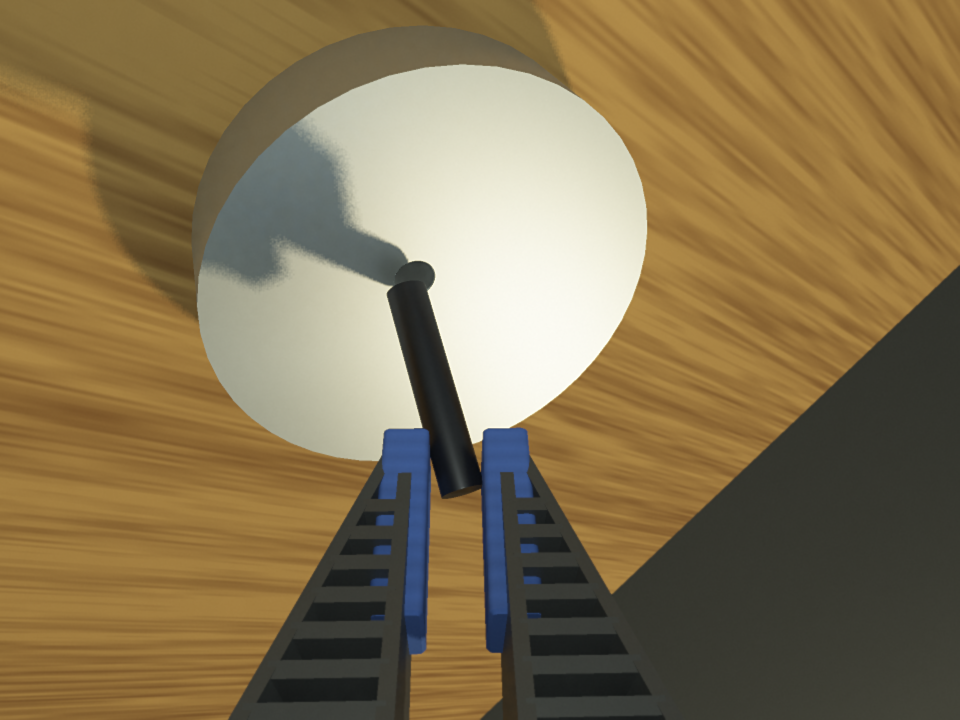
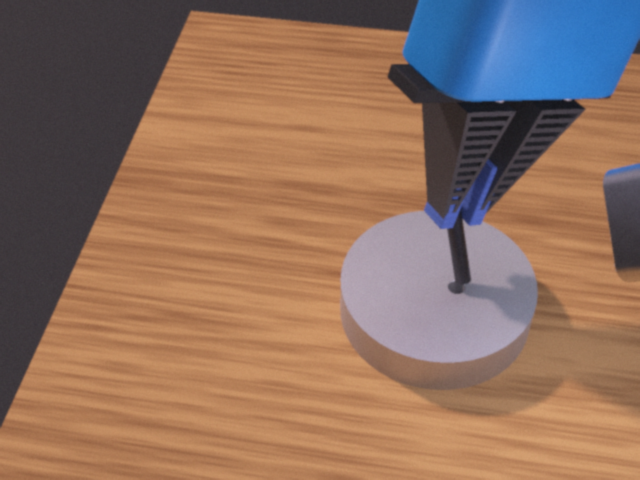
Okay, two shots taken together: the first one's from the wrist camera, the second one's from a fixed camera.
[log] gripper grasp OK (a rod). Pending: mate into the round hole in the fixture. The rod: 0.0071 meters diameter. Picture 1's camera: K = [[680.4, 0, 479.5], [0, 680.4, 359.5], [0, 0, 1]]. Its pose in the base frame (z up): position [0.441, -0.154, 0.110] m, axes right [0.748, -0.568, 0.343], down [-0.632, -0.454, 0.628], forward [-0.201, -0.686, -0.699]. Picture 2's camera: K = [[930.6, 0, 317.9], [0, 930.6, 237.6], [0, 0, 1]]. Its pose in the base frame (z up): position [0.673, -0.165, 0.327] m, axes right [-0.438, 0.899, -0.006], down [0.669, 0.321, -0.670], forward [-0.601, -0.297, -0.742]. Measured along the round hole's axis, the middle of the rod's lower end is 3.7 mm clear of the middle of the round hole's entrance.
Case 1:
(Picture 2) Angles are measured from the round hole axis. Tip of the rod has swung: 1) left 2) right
2
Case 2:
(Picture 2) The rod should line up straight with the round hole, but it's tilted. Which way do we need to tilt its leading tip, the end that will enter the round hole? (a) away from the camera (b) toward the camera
a
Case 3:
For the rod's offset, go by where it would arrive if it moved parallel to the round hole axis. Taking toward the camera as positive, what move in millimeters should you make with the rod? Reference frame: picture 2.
1.2 mm
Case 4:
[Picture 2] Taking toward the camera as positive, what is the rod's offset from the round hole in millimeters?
-1.2 mm
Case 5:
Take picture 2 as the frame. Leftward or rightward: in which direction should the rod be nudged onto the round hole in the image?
Leftward
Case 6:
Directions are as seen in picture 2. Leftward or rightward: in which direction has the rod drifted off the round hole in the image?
Rightward
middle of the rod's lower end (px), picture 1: (406, 290)
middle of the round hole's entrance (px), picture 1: (414, 279)
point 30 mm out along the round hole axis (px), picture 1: (470, 388)
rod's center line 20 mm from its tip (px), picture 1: (436, 396)
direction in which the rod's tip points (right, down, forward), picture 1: [-0.28, -0.91, 0.32]
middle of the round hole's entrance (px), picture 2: (456, 287)
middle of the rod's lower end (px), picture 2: (463, 280)
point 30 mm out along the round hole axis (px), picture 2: (464, 241)
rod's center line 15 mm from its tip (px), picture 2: (458, 249)
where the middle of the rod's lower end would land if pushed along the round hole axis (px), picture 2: (462, 286)
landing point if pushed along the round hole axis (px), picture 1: (400, 279)
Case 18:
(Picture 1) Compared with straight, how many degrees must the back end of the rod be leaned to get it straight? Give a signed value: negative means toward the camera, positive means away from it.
-26°
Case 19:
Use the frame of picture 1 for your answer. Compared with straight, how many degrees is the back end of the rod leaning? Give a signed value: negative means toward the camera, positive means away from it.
+26°
